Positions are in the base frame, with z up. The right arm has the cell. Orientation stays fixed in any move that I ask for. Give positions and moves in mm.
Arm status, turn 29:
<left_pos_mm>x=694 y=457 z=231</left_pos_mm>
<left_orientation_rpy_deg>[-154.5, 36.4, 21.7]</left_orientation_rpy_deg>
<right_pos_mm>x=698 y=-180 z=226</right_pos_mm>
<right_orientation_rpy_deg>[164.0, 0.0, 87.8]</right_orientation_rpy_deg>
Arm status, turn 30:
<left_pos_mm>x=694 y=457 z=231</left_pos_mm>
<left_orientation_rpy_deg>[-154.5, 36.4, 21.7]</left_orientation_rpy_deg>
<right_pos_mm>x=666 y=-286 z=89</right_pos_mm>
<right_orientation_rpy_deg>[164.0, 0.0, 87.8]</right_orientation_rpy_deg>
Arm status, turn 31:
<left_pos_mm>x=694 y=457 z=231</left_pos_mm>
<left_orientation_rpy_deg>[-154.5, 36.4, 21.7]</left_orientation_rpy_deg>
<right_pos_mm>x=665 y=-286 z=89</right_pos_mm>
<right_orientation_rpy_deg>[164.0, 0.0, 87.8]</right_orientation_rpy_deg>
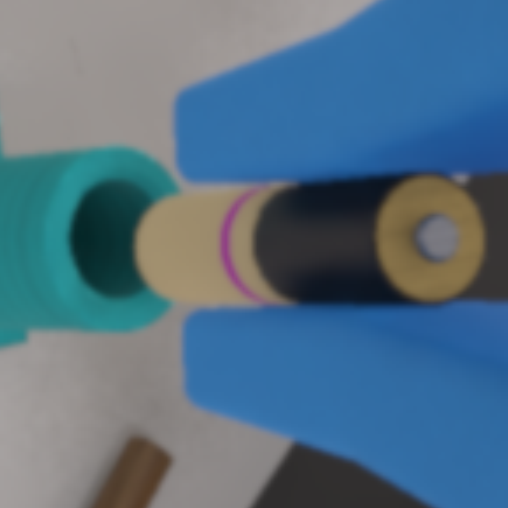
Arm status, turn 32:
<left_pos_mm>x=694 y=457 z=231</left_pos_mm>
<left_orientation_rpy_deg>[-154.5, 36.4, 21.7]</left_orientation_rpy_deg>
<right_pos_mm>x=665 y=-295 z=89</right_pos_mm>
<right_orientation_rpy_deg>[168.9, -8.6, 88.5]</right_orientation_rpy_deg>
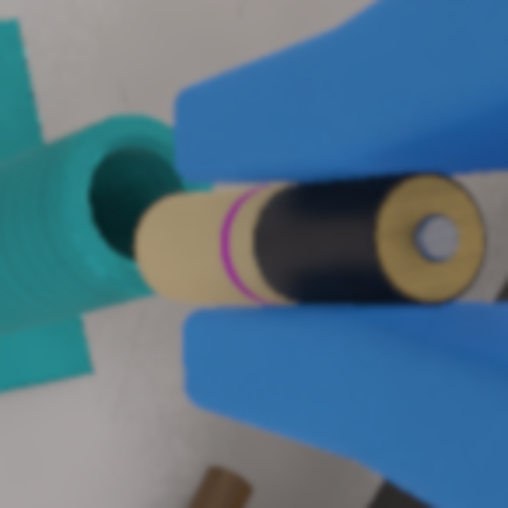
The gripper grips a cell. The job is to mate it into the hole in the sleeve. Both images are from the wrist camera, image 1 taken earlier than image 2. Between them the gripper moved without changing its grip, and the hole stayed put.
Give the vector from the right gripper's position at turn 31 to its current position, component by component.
x=0 y=-9 z=0

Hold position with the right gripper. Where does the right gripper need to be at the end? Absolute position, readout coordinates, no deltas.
x=665 y=-295 z=89
